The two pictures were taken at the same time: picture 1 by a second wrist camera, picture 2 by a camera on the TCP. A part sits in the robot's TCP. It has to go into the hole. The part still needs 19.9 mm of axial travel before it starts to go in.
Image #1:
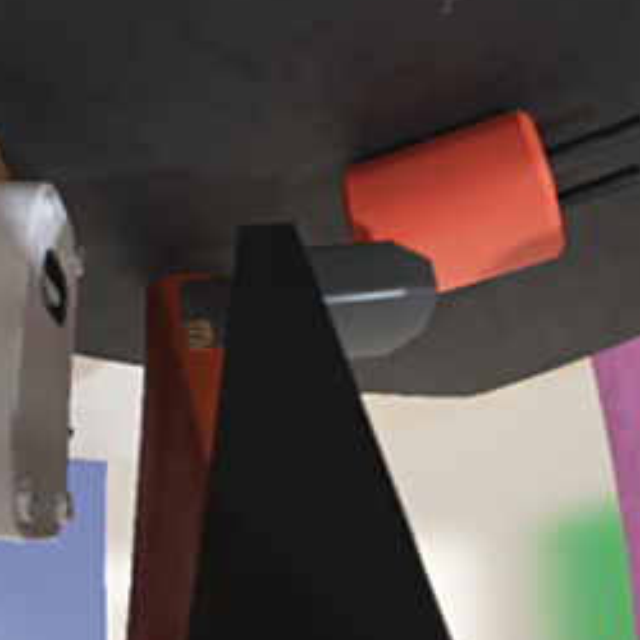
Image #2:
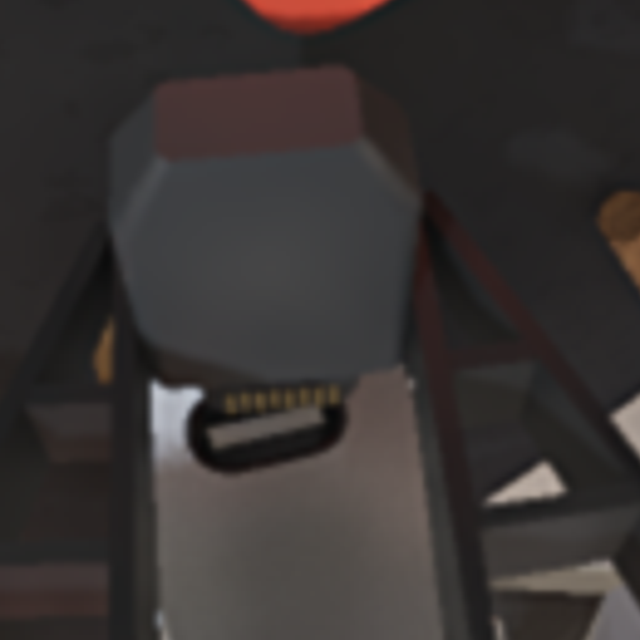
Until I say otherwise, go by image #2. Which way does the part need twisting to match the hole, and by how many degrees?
Counterclockwise, 11°
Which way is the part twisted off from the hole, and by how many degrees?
Clockwise, 11°
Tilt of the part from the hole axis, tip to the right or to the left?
Right
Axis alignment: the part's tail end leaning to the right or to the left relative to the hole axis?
Left
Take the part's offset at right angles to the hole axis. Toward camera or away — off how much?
4.2 mm toward the camera.
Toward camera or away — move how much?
4.2 mm away from the camera.
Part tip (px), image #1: (184, 315)
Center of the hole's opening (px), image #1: (55, 288)
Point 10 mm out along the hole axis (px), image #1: (119, 289)
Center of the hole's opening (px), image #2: (266, 422)
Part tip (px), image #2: (279, 373)
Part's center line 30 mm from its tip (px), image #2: (262, 173)
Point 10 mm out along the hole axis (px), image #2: (266, 379)
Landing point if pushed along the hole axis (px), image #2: (277, 460)
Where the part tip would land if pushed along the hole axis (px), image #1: (53, 315)
